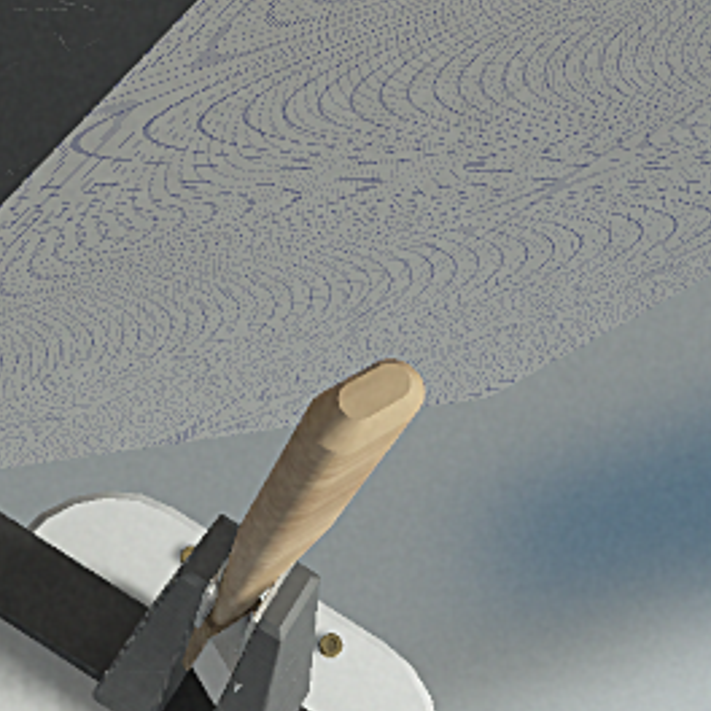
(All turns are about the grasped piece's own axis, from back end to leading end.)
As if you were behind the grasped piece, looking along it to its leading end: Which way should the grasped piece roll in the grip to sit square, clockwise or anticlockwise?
Clockwise
